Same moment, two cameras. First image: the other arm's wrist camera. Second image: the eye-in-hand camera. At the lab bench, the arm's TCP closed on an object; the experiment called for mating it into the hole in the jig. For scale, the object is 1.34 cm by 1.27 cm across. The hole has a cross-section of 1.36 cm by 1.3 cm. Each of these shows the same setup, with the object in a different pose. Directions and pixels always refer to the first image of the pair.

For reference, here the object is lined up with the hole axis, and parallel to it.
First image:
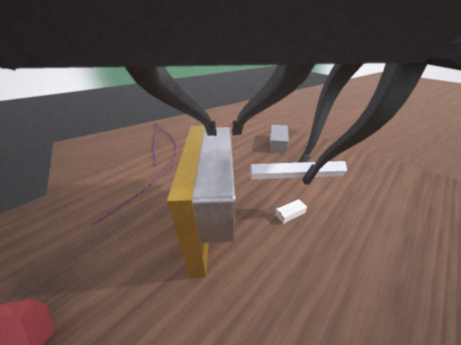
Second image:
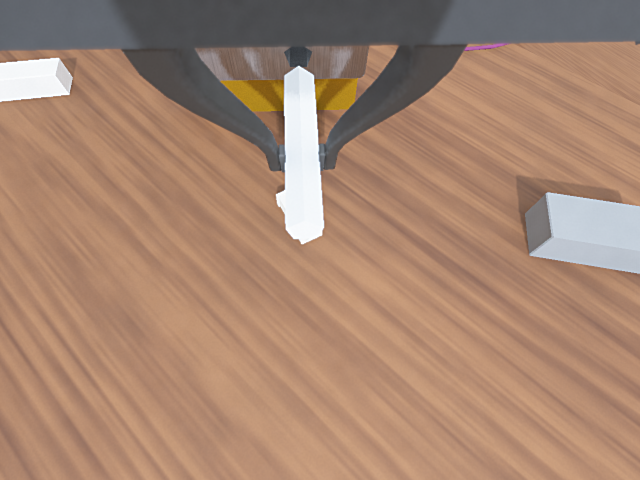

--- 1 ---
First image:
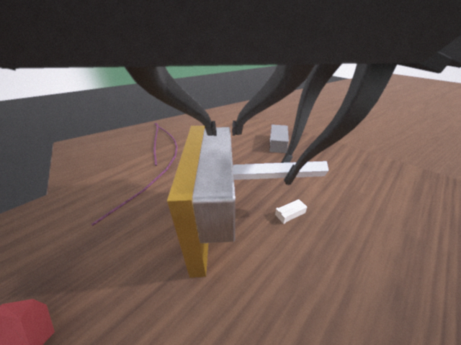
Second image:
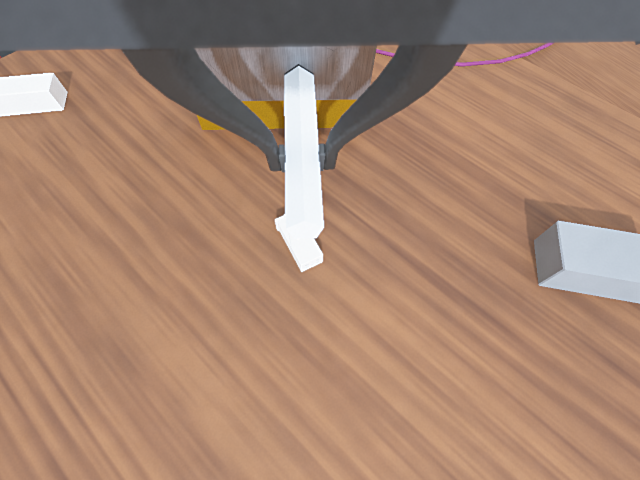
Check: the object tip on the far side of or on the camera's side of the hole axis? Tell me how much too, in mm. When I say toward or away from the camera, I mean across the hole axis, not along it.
0.1 mm to the far side
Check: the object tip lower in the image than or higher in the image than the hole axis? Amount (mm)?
0.0 mm
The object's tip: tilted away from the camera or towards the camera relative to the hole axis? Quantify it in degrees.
0°
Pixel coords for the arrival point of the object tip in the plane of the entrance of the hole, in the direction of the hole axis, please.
(231, 171)

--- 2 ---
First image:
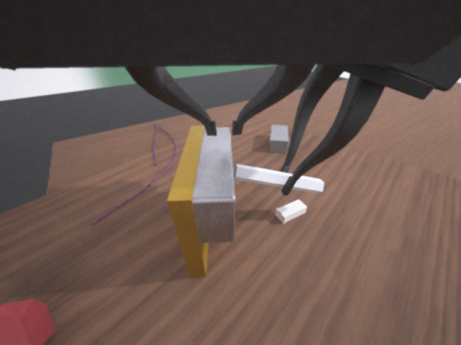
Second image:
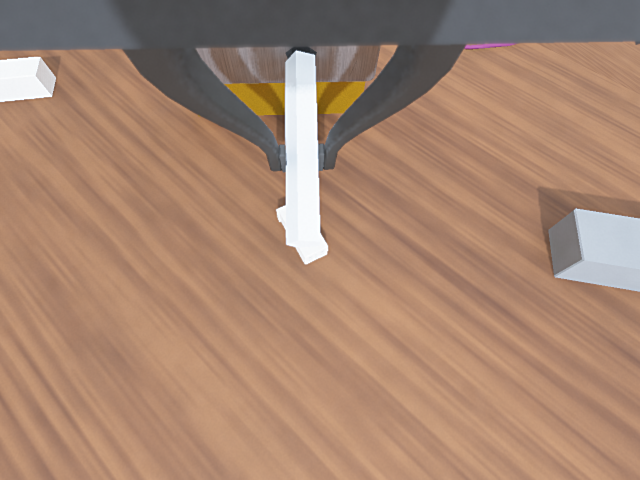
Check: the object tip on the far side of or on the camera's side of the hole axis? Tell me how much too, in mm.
0.1 mm to the far side
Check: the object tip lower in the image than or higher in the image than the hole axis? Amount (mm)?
0.0 mm
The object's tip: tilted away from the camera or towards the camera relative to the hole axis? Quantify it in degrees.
7° towards
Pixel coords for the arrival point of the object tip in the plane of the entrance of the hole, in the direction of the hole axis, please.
(231, 171)

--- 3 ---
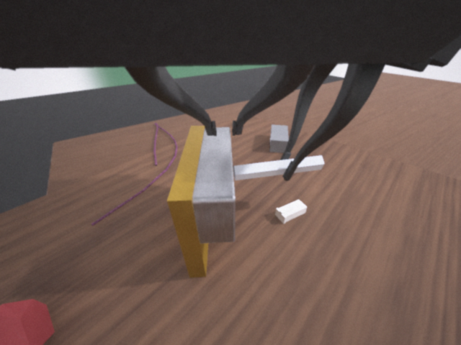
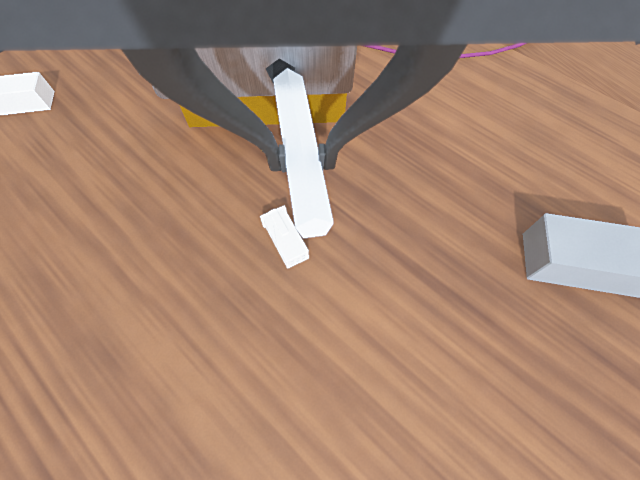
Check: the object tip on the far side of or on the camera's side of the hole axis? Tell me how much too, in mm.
4.4 mm to the far side
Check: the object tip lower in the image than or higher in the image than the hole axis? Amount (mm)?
0.8 mm lower
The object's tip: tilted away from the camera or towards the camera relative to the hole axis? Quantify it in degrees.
4° towards
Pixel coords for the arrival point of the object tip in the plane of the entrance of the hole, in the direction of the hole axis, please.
(231, 172)

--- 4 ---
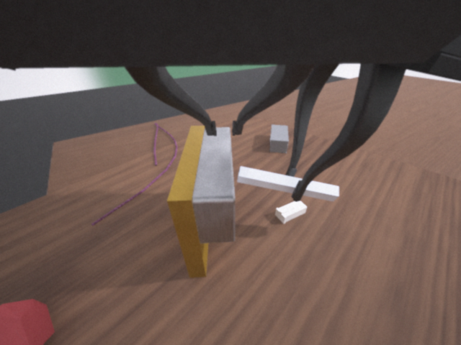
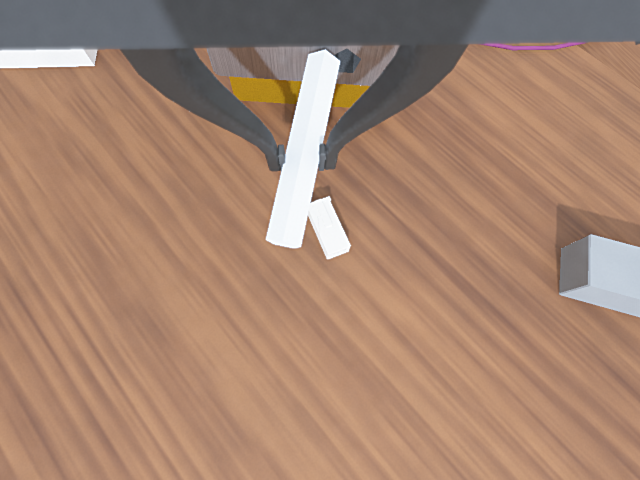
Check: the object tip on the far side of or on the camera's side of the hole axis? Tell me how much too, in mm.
10.4 mm to the camera's side
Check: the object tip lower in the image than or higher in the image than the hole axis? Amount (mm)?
1.7 mm lower
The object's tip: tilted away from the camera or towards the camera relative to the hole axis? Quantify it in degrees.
0°
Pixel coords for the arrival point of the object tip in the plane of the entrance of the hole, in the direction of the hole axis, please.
(232, 173)
